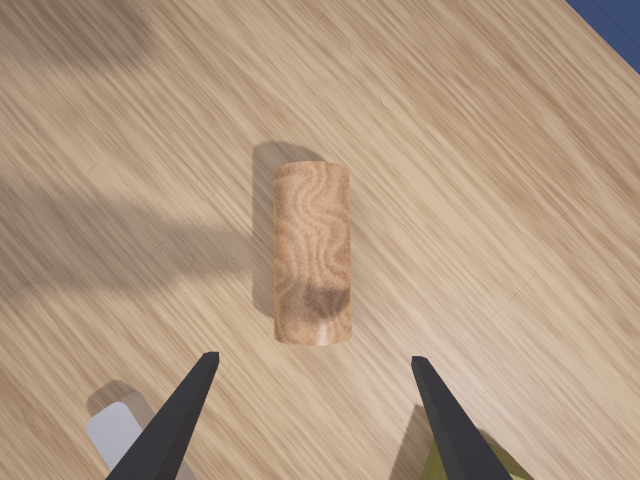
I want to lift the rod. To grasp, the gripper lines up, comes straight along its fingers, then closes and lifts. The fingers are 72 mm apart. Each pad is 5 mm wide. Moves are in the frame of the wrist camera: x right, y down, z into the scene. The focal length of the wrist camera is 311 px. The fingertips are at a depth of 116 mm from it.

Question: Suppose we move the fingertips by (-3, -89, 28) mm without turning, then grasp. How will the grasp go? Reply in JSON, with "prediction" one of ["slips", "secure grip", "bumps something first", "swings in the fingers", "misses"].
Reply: {"prediction": "misses"}

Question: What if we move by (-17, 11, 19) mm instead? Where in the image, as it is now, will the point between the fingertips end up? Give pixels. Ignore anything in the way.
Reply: (277, 366)

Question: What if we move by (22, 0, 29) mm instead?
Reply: (364, 334)

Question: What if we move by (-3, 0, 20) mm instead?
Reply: (309, 340)
